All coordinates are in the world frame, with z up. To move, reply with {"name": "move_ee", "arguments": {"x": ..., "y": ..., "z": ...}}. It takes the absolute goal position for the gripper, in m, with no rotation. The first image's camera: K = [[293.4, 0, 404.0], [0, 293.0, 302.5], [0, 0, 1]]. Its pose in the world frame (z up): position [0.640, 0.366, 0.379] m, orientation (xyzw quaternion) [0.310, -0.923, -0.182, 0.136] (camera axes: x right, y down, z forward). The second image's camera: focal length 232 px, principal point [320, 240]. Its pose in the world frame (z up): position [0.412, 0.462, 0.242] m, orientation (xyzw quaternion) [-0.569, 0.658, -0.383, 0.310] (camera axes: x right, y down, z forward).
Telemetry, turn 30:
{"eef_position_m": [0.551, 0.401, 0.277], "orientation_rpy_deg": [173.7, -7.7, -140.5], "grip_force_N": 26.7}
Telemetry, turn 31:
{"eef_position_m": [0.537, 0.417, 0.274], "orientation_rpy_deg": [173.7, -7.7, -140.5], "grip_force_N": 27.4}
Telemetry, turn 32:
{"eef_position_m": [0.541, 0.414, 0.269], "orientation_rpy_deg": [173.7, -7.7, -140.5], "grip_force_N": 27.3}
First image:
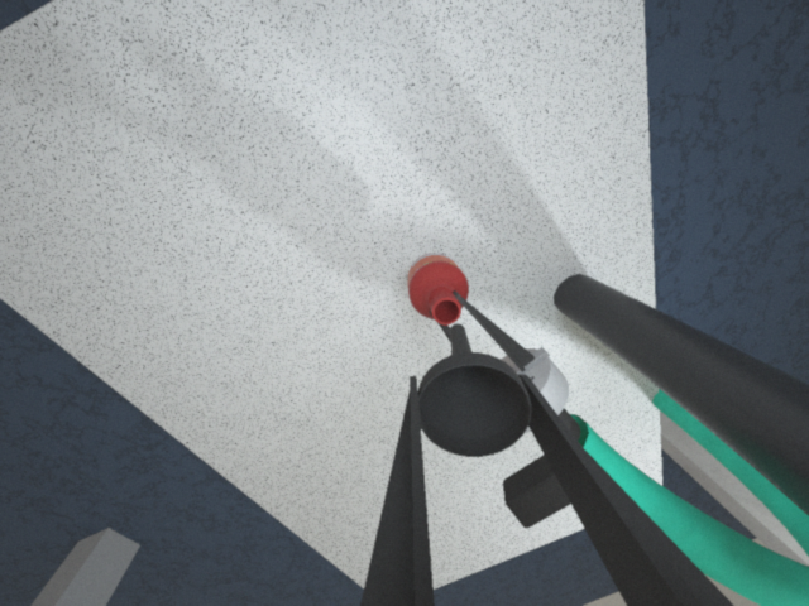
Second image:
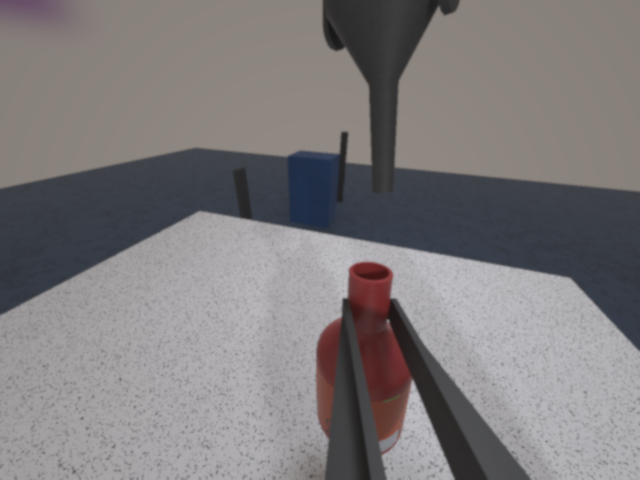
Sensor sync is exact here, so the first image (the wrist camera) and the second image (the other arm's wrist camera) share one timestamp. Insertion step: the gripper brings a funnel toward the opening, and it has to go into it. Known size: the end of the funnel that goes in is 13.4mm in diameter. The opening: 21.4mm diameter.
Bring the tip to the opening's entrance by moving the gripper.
{"name": "move_ee", "arguments": {"x": 0.532, "y": 0.417, "z": 0.224}}
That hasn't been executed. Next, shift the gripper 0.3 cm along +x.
{"name": "move_ee", "arguments": {"x": 0.544, "y": 0.414, "z": 0.269}}
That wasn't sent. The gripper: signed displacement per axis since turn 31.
[0.004, -0.003, -0.005]
